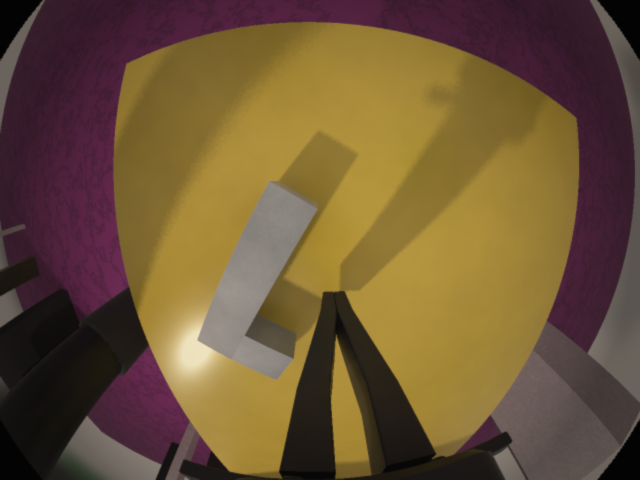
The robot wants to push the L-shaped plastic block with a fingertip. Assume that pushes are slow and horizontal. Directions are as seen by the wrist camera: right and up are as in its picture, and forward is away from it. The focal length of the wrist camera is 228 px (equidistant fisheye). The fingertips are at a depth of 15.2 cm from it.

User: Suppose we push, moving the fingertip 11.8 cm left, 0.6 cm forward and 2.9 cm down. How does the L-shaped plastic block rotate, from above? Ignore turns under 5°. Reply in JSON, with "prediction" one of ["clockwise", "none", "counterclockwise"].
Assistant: {"prediction": "clockwise"}

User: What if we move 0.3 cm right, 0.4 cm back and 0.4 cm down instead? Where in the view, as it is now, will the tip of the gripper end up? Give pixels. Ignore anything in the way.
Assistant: [337, 312]
